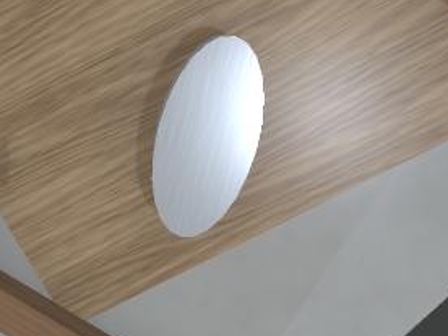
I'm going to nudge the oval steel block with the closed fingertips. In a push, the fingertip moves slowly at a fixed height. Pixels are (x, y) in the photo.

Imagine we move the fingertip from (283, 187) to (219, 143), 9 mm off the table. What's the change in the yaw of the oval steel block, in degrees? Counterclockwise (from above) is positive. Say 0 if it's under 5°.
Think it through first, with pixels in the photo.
In the photo, it goes mostly left.
The center of mass is at (205, 135).
The push's line passes through the center of mass.
Pushing left, through the center of mass, slides it with almost no turn.
Answer: 0
